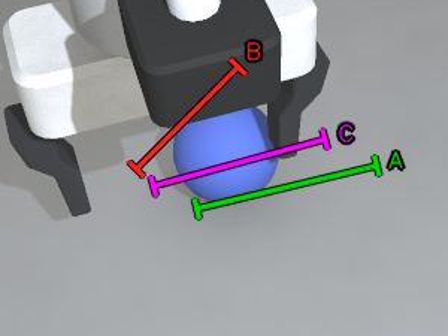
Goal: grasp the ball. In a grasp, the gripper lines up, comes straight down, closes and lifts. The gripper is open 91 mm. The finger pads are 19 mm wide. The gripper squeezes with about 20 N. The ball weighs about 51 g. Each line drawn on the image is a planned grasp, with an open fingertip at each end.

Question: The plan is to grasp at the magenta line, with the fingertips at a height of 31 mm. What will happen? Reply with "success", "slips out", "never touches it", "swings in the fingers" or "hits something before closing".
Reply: success
